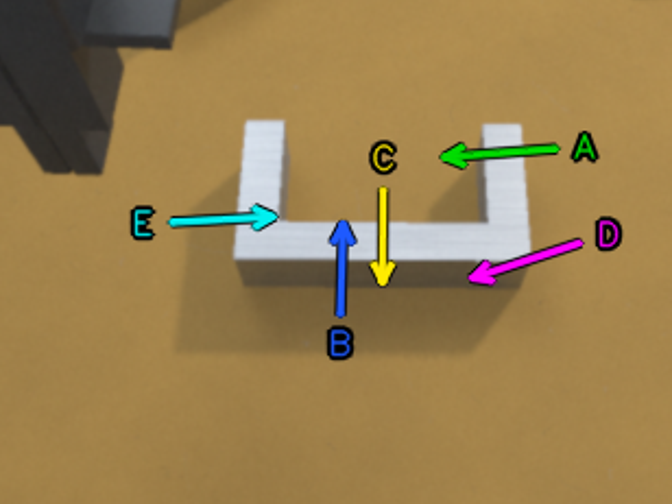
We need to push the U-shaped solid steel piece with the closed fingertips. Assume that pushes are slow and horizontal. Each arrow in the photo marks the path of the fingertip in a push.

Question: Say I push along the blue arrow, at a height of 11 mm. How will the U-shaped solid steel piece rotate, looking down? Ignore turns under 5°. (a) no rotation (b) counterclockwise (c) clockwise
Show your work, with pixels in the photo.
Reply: The push goes from (340, 313) to (343, 224).
In the photo, it goes mostly up.
The center of mass is at (383, 225). Projected to the push's height, it's at (382, 229).
The push's line passes left of the center of mass.
Pushing up, left of the center of mass, turns it clockwise.
Answer: c
